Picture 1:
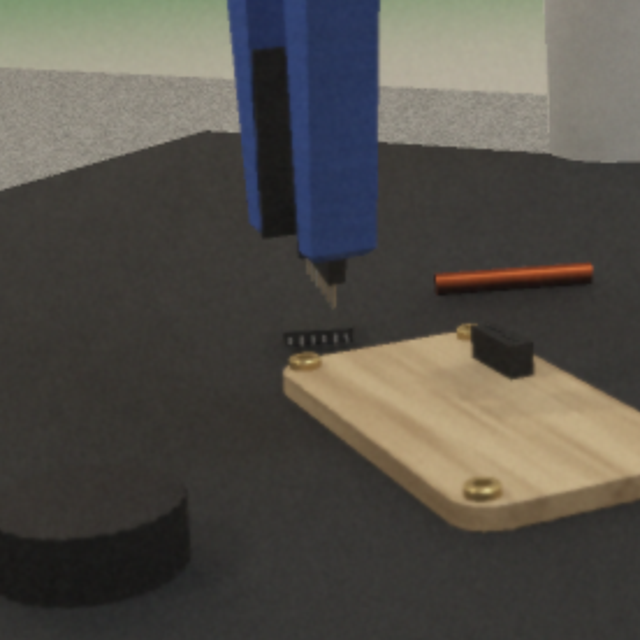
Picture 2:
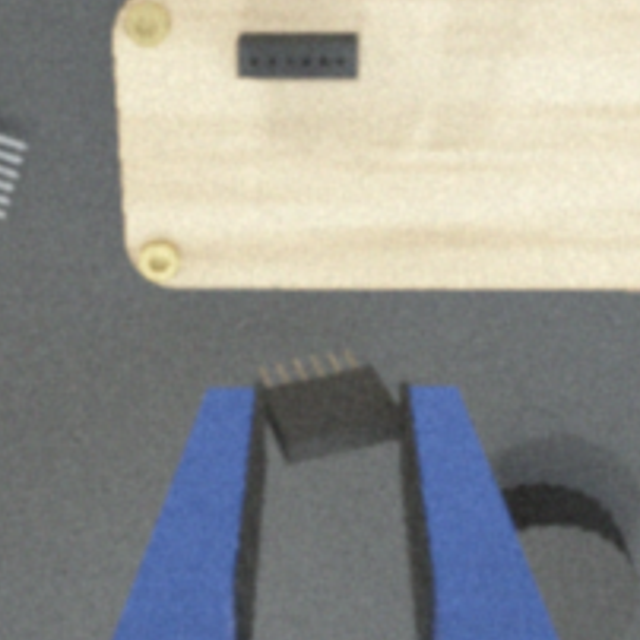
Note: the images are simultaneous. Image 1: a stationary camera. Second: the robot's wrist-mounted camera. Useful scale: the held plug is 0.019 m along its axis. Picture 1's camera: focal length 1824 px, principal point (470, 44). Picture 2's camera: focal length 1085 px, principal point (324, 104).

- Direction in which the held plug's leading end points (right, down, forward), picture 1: [-0.05, 0.89, 0.44]

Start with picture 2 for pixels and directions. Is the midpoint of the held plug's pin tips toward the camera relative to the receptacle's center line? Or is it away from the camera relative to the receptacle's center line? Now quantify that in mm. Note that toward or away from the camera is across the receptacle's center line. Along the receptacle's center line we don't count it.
Away, 40 mm

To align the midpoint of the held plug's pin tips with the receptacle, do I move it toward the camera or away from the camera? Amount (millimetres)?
Toward, 40 mm

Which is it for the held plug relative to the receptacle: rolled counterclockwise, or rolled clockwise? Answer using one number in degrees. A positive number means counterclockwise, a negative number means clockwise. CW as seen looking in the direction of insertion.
0.8
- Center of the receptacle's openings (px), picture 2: (297, 62)
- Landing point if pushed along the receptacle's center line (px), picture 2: (305, 306)
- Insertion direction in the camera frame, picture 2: [0.00, -0.32, 0.95]
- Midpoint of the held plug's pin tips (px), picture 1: (320, 289)
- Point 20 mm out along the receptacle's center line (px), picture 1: (497, 239)
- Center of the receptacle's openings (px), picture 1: (501, 333)

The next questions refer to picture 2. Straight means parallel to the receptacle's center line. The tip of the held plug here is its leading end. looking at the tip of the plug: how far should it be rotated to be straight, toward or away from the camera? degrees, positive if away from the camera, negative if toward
+2.9°

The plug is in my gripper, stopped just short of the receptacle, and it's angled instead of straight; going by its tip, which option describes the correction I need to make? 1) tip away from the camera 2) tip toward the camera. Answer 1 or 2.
1
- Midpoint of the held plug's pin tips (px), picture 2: (303, 360)
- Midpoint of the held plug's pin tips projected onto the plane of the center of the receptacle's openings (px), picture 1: (324, 367)
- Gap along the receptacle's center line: 16 mm

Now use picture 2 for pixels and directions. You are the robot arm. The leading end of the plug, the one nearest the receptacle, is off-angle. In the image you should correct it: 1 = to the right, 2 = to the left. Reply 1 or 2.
1
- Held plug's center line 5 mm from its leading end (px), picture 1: (321, 268)
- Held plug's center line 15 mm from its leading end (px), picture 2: (338, 425)

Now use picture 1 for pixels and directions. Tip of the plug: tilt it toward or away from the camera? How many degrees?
Toward, 19.0°

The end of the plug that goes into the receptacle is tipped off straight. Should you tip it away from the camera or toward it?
toward
